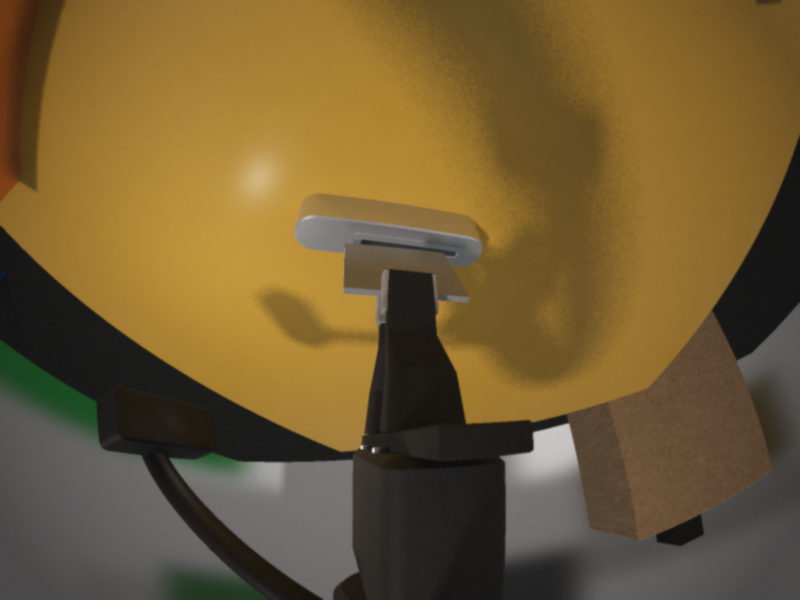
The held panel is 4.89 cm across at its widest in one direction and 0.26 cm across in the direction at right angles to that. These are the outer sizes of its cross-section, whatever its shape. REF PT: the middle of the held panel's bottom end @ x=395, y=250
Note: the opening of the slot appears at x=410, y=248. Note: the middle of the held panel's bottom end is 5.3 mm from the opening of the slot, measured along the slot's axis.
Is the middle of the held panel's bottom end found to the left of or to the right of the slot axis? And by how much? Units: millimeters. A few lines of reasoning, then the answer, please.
Leading end at x=395, y=250, slot at x=410, y=248
Gap along the axis ≈ 5.3 mm
Pushed straight in, it lands at x=394, y=242
Its miss has a component of 15.1 px to the left
Scale that way ≈ 2.0 px/mm
Offset = 15.1 / 2.0 = 7.6 mm
=> left, 7.6 mm
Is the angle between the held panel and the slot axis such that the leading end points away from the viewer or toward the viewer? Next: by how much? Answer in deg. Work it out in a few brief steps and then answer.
Leading end at x=395, y=250
20 mm back along its center line: x=400, y=268
If it were straight, that would be at x=397, y=281
The difference has a component of 10.2 px toward the viewer
At about 1.52 px/mm, that's 10.2 / 1.52 = 6.7 mm
Its tail end leans asin(6.7 / 20) = 20° that way, so its leading end points away from the viewer
=> away, 20°
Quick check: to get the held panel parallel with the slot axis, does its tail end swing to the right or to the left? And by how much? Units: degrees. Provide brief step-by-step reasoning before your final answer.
Leading end at x=395, y=250
20 mm back along its center line: x=400, y=268
If it were straight, that would be at x=397, y=281
The difference has a component of 4.9 px to the right
At about 2.29 px/mm, that's 4.9 / 2.29 = 2.1 mm
Its tail end leans asin(2.1 / 20) = 6° that way, so its leading end points to the left
=> left, 6°
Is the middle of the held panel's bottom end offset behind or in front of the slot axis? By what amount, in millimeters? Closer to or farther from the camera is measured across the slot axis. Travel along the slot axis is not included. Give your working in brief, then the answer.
Leading end at x=395, y=250, slot at x=410, y=248
Gap along the axis ≈ 5.3 mm
Pushed straight in, it lands at x=394, y=242
Its miss has a component of 7.5 px toward the viewer
Scale that way ≈ 1.45 px/mm
Offset = 7.5 / 1.45 = 5.2 mm
=> in front, 5.2 mm
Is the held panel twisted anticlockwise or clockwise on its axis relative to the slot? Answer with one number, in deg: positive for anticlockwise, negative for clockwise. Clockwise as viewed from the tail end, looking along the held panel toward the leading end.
1
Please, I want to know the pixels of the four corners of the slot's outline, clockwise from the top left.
x=361, y=239, x=457, y=252, x=454, y=257, x=360, y=245
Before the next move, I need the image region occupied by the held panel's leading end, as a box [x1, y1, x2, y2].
[344, 242, 443, 257]
